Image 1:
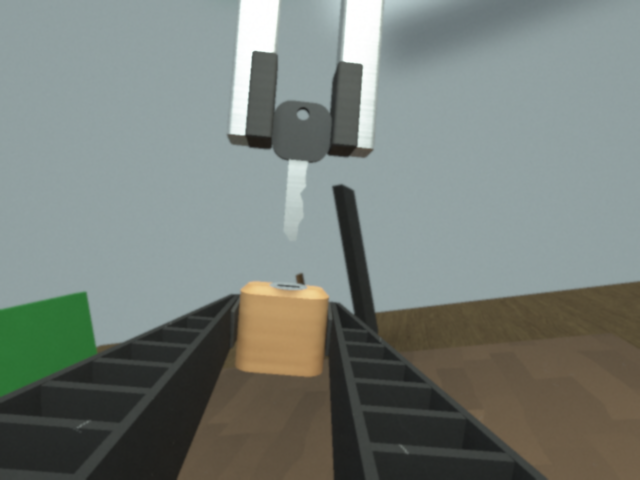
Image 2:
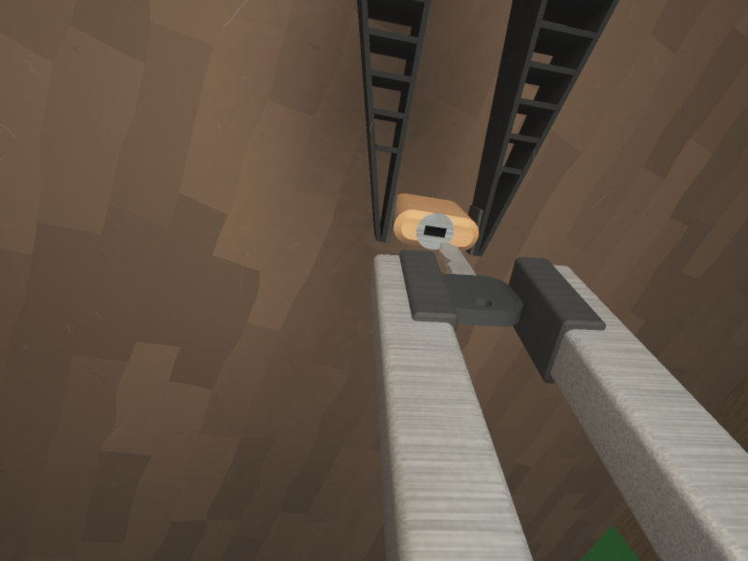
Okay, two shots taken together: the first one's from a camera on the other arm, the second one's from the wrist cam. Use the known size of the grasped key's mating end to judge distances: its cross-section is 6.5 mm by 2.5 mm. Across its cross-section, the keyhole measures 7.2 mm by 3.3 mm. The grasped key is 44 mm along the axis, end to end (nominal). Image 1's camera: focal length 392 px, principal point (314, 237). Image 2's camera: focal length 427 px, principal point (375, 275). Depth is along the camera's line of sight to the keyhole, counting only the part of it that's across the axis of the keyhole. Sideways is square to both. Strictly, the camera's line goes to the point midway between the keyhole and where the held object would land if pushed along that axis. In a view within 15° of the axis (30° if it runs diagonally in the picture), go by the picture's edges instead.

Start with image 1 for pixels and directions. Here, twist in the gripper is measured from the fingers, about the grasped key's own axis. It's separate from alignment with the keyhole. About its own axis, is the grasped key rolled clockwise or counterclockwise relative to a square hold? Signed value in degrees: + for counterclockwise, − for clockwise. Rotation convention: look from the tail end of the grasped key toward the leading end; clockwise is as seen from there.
0
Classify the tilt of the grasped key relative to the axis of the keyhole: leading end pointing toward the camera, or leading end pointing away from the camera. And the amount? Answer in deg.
0 degrees
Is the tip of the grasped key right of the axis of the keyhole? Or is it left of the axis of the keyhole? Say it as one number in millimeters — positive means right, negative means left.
+0.2
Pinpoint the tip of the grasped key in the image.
(292, 240)
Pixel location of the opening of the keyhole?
(288, 286)
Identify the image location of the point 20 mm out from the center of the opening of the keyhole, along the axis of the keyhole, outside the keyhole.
(293, 224)
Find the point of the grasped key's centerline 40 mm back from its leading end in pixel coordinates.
(302, 115)
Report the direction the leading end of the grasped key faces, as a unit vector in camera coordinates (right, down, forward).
[-0.08, 0.99, 0.05]
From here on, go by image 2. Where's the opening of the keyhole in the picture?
(435, 231)
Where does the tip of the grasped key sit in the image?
(443, 246)
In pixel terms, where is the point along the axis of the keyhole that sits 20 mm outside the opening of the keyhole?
(447, 252)
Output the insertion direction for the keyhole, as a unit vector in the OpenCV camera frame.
[-0.05, -0.39, 0.92]
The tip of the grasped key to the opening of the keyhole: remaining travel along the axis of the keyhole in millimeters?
14.8 mm
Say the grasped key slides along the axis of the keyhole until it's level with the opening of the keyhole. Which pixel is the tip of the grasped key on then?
(434, 231)
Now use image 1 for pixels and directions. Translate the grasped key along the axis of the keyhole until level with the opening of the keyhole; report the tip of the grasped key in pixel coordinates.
(289, 286)
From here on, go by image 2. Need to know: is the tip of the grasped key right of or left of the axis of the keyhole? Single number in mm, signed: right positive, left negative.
-0.1
